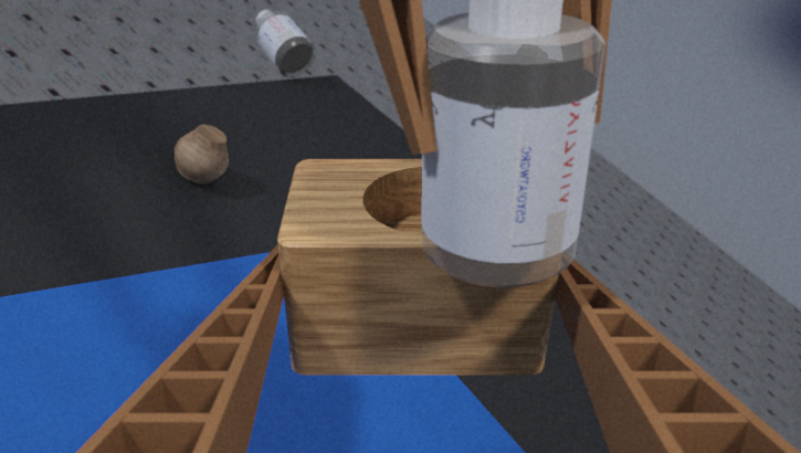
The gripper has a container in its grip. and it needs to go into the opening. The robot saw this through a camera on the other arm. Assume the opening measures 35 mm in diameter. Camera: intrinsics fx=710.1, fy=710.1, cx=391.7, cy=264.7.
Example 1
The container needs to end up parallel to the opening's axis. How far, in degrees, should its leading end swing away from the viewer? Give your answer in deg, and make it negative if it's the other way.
2
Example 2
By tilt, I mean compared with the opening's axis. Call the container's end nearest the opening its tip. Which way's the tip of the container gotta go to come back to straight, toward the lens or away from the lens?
Away
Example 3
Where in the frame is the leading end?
(497, 251)
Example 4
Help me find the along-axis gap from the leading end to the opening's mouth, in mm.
3.1 mm
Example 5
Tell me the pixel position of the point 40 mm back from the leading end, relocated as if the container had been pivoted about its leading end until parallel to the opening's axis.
(515, 64)
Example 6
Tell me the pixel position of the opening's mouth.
(433, 198)
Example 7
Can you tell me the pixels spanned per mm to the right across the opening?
4.1
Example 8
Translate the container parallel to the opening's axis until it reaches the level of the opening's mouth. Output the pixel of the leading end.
(495, 263)
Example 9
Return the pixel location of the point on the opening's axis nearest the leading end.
(433, 187)
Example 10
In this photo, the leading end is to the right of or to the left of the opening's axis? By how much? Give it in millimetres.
right, 15.1 mm
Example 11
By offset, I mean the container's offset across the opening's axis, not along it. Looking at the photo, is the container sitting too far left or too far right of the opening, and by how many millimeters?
Too far right, 15.1 mm
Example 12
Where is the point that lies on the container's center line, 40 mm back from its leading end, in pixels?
(511, 61)
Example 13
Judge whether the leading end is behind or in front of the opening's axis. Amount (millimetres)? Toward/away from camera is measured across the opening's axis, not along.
in front, 26.9 mm
